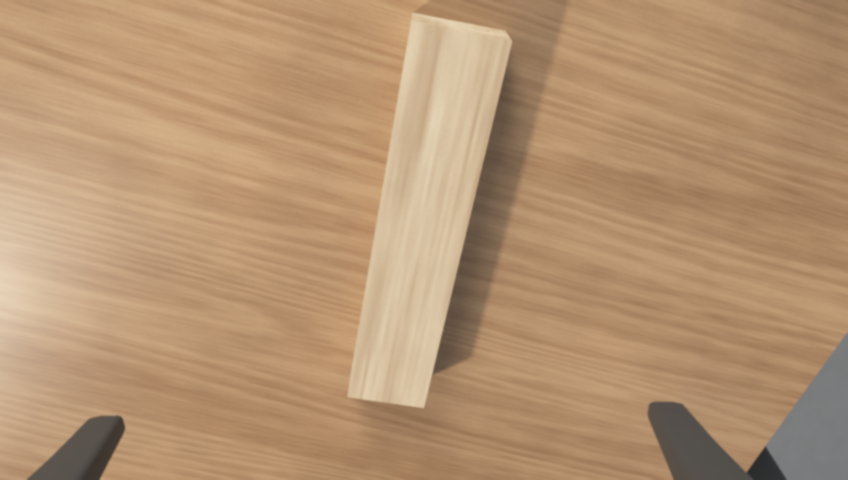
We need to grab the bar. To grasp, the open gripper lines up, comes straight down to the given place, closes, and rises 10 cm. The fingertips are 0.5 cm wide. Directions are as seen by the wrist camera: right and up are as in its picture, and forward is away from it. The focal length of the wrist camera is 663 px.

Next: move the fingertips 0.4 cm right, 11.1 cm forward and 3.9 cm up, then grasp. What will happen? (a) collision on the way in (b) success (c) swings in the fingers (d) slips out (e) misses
e

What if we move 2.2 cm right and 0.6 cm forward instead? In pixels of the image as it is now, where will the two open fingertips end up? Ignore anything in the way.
(238, 415) and (742, 402)

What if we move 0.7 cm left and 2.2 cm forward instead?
(135, 395) and (584, 384)

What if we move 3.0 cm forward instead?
(178, 389) and (607, 378)

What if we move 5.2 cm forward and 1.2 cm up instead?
(207, 330) and (585, 321)

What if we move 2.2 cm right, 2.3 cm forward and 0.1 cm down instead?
(260, 399) and (709, 388)
